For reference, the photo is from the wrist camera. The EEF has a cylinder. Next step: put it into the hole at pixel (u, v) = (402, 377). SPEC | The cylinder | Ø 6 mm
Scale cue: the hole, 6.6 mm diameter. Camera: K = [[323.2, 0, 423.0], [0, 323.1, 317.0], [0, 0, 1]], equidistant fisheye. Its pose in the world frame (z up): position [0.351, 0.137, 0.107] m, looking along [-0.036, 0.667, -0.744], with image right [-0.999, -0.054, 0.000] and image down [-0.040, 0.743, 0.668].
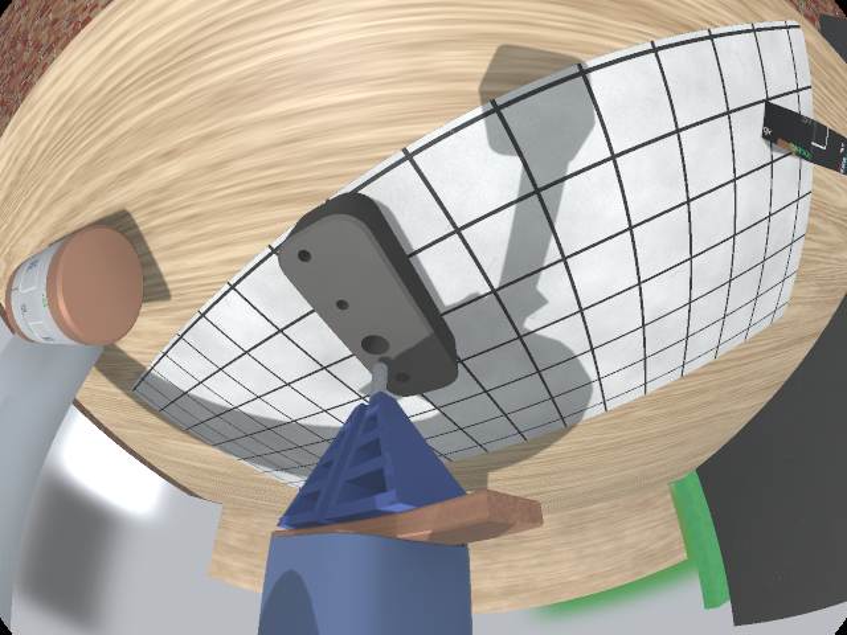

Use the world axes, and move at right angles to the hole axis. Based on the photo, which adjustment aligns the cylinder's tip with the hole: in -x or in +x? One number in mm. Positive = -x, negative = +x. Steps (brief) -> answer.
Move right ≈ 9.3 mm, along [-1.00, 0.07, 0.00]
Move away from the camera ≈ 11.1 mm, along [0.07, 1.00, 0.00]
x: 9.3 × -1.0 + 11.1 × 0.07 = -8.5 mm
Answer: +8.5

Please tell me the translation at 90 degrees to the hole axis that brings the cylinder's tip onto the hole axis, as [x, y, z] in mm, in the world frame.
[-8.5, 11.7, 0.0]

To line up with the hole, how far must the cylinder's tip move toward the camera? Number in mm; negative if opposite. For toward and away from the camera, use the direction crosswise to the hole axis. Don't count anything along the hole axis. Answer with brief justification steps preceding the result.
Tip at x=381, y=364, hole at x=402, y=377
Gap along the axis ≈ 2.6 mm
Pushed straight in, it lands at x=381, y=359
Its miss has a component of 16.4 px toward the camera
Scale that way ≈ 1.48 px/mm
Offset = 16.4 / 1.48 = 11.1 mm
Answer: -11.1

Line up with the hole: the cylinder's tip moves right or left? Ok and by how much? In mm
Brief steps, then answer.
Tip at x=381, y=364, hole at x=402, y=377
Gap along the axis ≈ 2.6 mm
Pushed straight in, it lands at x=381, y=359
Its miss has a component of 22.1 px left
Scale that way ≈ 2.37 px/mm
Offset = 22.1 / 2.37 = 9.3 mm
Answer: Right, 9.3 mm

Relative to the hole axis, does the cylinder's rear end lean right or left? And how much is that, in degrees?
0 degrees

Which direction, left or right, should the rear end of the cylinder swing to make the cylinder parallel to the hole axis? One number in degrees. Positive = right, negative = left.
0

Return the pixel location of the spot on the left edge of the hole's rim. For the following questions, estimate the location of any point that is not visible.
x=394, y=376

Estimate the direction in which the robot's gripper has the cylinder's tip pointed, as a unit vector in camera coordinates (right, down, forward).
[0.00, -0.67, 0.74]

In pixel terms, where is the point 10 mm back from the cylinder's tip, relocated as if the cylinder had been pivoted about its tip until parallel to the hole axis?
x=378, y=384
